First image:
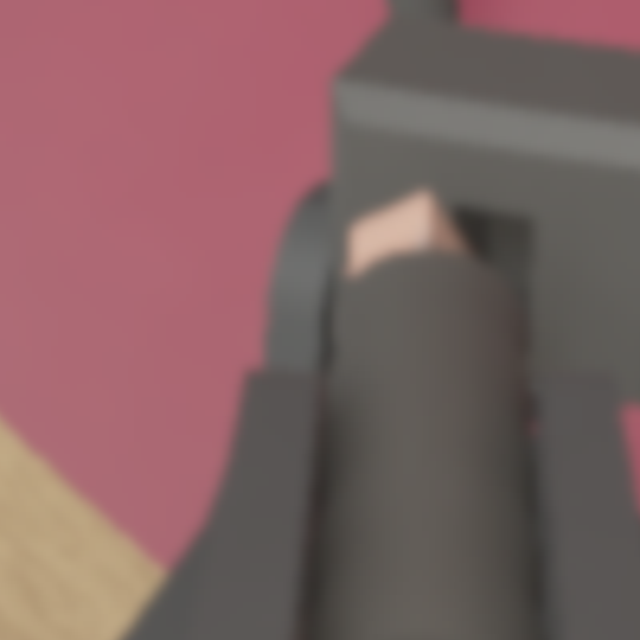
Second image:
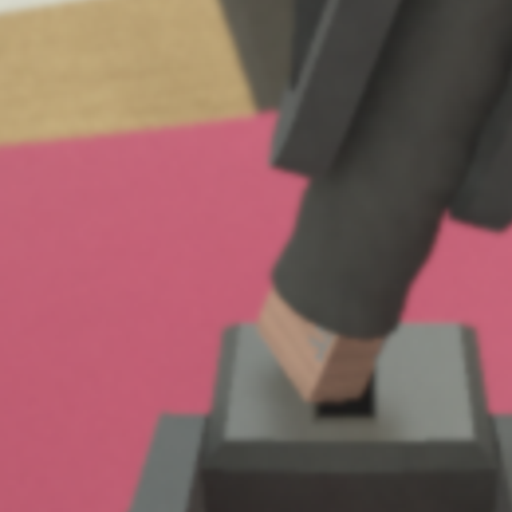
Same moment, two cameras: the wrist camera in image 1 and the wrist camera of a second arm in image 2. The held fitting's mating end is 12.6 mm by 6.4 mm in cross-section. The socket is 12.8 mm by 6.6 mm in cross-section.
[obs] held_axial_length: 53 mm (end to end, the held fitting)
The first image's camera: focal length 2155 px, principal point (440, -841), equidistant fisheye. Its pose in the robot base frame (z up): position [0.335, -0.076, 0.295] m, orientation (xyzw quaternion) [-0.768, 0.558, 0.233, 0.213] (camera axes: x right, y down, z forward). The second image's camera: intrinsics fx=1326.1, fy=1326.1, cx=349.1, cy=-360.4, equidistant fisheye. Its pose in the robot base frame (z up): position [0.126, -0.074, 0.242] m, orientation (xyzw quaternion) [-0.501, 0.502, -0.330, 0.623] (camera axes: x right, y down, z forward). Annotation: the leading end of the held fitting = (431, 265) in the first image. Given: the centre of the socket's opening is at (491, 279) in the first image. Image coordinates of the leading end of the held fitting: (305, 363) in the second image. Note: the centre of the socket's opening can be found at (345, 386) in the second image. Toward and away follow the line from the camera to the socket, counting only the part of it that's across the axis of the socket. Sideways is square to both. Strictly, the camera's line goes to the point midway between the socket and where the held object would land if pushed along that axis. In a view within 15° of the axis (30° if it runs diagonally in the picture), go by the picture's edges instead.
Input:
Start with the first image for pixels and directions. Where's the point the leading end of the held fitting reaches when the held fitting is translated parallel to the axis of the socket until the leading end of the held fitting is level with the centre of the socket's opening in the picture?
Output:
(440, 253)

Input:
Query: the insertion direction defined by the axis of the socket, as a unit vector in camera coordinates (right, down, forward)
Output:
[0.33, -0.02, 0.94]

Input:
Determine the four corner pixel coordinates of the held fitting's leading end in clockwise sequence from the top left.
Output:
(358, 224), (427, 192), (503, 305), (434, 336)

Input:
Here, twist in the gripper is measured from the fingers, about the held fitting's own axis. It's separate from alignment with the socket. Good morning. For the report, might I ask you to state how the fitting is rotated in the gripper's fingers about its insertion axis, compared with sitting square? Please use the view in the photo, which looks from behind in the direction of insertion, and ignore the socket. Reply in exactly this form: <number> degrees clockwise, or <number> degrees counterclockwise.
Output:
30 degrees counterclockwise

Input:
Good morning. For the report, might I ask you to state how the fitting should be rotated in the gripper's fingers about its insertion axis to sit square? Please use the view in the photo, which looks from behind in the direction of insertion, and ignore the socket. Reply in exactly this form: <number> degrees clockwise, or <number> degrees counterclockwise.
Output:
30 degrees clockwise

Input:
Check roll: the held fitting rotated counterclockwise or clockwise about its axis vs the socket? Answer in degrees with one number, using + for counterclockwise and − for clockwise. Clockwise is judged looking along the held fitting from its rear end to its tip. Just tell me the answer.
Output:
30

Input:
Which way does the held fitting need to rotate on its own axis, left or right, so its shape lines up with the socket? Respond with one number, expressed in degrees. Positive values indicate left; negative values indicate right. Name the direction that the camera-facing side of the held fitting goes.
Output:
-30

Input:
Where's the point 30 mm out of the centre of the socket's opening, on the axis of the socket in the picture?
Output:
(346, 491)

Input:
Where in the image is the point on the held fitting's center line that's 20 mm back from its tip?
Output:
(430, 408)

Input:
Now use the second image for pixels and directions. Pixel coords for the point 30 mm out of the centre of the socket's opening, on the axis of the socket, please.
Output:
(345, 143)

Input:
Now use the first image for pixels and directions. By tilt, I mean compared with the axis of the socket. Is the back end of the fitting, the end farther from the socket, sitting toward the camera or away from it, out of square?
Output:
Toward the camera

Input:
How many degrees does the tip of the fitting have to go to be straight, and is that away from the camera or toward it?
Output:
10°, toward the camera

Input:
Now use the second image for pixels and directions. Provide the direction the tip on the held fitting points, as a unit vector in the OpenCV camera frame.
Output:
[-0.33, 0.94, 0.09]

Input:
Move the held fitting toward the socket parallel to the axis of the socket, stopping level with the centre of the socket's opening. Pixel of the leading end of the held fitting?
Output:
(306, 377)

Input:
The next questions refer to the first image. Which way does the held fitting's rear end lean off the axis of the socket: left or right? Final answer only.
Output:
right

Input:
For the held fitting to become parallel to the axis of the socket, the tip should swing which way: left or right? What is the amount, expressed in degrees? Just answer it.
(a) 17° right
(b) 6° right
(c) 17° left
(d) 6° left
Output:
a

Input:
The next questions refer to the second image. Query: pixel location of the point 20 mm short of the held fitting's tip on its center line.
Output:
(370, 215)

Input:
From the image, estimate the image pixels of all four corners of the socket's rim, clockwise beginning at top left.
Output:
(315, 352), (375, 352), (378, 423), (312, 423)

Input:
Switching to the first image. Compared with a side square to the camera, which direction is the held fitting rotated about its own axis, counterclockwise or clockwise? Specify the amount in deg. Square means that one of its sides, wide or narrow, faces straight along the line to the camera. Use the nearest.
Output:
30° counterclockwise

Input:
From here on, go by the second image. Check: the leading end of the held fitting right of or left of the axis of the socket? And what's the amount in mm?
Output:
4 mm left
